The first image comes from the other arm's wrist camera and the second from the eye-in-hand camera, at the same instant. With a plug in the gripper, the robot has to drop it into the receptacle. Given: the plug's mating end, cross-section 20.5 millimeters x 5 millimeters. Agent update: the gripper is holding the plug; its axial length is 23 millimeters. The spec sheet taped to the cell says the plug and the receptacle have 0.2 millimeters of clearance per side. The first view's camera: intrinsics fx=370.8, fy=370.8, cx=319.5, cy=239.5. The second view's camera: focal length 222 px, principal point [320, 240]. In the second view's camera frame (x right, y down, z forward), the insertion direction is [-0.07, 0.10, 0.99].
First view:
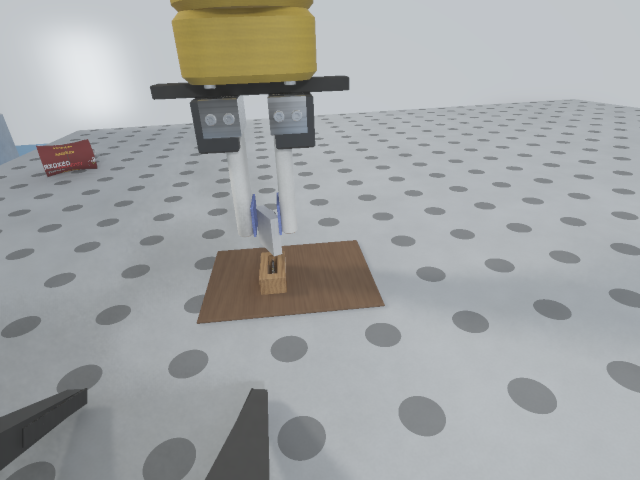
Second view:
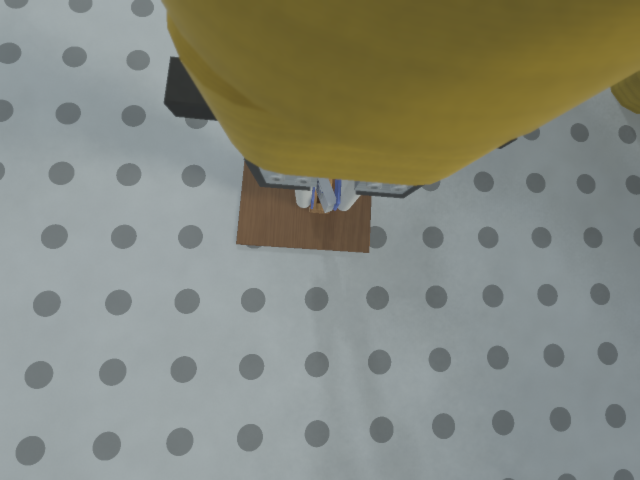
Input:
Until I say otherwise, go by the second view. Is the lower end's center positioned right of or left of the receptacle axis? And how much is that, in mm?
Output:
right, 2.1 mm

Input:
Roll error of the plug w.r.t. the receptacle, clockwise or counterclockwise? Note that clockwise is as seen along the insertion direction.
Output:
counterclockwise

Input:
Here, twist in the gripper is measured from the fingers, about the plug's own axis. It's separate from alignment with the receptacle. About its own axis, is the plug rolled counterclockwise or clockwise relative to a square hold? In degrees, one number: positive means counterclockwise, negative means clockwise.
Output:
25

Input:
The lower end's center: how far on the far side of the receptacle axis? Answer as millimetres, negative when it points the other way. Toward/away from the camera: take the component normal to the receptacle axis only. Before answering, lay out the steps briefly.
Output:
The second view: lower end at [322, 197], receptacle at [321, 188]
The first view: lower end at [270, 248], receptacle at [272, 263]
Let g be the gap along the axis, d the offset away from the second view's camera, and s the offset to the right in the second view
s ≈ 2.1 mm
In the second view it looks -5.3 mm out along the axis: 0.33 g + 0.94 d - 0.02 s = -5.3
In the first view it looks 9.0 mm out along the axis: 0.87 g - 0.49 d + 0.12 s = 9.0
Solving: g = 5.8 mm, d = -7.6 mm
So: -7.6
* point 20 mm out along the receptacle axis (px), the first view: [269, 232]
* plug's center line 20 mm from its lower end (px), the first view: [267, 216]
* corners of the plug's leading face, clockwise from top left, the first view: [259, 242], [267, 240], [282, 254], [274, 256]
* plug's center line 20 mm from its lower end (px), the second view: [325, 187]
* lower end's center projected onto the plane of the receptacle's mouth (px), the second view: [321, 200]
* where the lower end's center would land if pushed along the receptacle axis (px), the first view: [271, 257]
